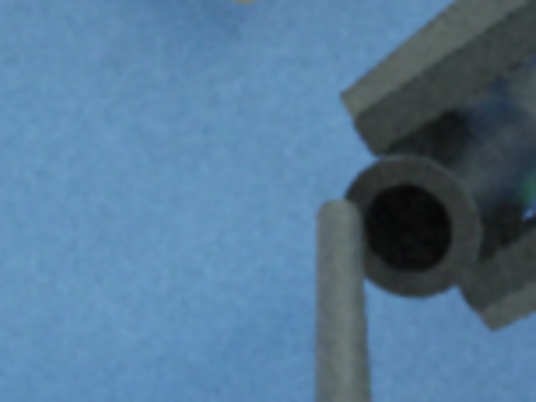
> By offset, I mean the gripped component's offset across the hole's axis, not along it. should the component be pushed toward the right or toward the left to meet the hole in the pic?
toward the right
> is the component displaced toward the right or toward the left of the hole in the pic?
toward the left
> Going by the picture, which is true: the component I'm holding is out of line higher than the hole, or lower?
higher
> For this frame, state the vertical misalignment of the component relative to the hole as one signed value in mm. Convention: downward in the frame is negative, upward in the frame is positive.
+5.9 mm
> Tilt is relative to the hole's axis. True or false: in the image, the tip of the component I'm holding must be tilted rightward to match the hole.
True
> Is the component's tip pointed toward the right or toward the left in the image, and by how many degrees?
Toward the left, 21°
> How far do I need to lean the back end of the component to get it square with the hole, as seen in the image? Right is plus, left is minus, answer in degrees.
-21°
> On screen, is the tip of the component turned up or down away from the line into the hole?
up
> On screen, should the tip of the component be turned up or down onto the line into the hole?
down
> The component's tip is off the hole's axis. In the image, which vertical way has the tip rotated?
Up
